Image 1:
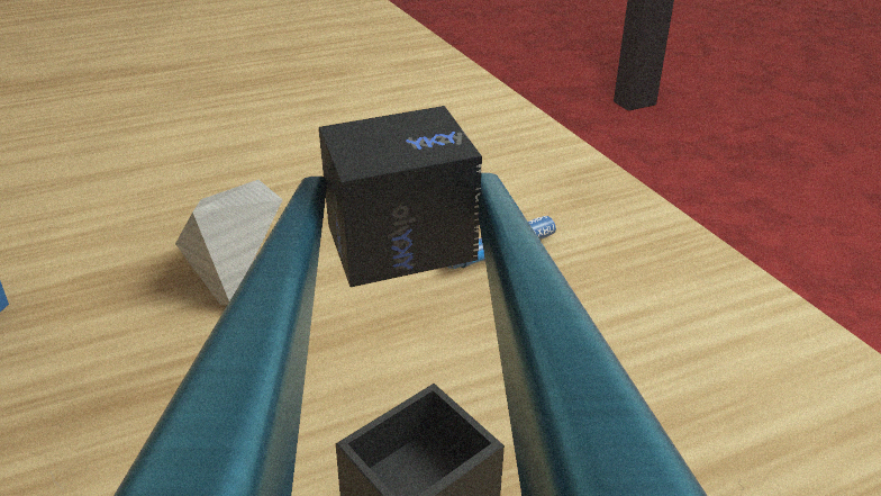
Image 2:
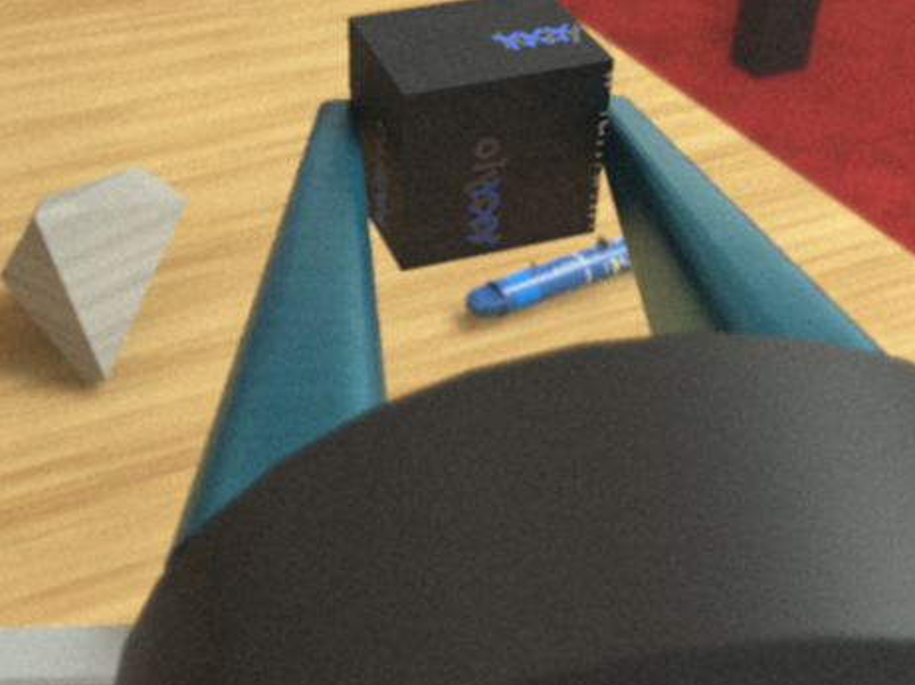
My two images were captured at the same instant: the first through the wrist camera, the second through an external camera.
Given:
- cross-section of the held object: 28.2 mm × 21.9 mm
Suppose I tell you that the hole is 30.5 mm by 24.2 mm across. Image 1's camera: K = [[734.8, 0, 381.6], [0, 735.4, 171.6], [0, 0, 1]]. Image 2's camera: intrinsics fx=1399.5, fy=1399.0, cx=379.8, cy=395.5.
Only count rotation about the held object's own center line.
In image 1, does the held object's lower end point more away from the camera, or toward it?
Away

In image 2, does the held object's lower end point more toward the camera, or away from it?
Away

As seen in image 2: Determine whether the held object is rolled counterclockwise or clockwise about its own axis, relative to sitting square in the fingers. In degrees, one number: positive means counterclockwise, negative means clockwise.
16

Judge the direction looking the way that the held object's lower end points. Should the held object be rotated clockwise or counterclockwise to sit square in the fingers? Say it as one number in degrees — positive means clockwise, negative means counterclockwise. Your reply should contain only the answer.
16

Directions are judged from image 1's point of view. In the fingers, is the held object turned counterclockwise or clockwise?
Counterclockwise

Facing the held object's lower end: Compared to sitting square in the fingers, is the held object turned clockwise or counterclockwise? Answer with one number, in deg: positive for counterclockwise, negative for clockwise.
-16
